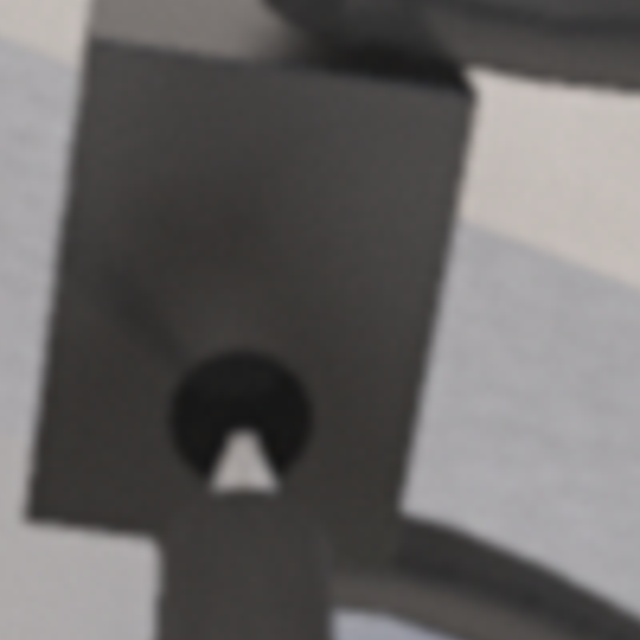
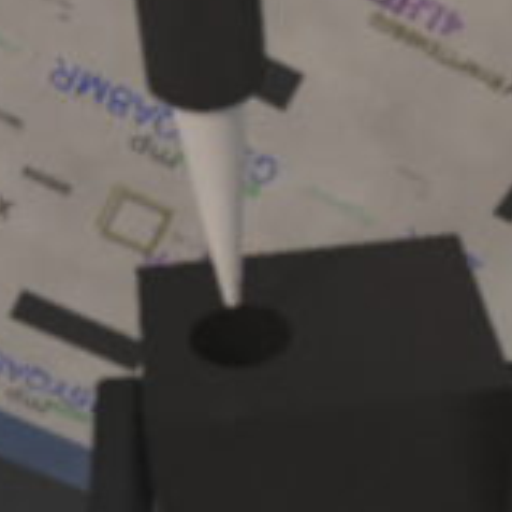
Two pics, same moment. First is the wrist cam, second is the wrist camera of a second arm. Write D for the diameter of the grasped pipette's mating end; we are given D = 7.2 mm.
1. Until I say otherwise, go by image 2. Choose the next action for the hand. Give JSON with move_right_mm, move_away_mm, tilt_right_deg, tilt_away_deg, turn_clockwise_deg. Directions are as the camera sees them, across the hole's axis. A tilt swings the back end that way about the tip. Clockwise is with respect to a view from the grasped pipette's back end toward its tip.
{"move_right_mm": 0.5, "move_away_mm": 0.1, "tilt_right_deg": 1, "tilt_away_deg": -1, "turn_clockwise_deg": 0}
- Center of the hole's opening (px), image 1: (240, 420)
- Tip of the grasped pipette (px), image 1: (243, 445)
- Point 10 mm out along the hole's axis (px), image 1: (245, 464)
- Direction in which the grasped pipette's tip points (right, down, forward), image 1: [0.01, -0.39, 0.92]
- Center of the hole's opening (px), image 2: (240, 335)
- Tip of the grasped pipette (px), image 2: (232, 301)
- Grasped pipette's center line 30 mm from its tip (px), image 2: (199, 10)
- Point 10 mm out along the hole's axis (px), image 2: (233, 251)
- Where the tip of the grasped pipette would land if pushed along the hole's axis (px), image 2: (235, 336)
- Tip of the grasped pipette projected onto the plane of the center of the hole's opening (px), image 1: (241, 427)
